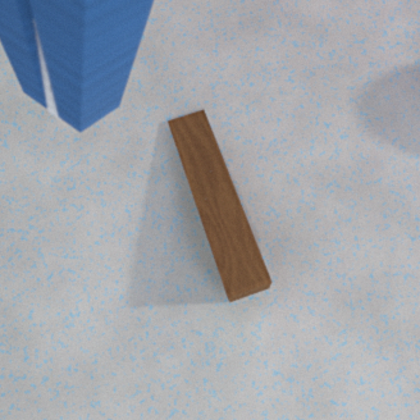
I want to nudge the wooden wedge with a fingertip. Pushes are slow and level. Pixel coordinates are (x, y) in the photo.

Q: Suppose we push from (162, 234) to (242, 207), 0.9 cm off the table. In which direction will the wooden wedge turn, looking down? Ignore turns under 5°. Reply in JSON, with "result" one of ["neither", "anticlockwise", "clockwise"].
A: {"result": "clockwise"}
